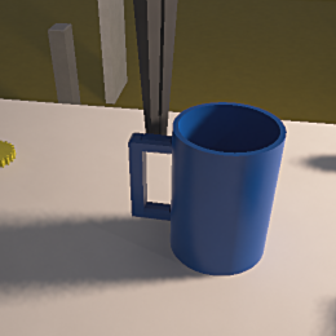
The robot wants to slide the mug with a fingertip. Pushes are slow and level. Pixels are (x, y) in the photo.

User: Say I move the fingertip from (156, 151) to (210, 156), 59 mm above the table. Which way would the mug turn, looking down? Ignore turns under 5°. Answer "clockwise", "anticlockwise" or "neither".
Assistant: clockwise
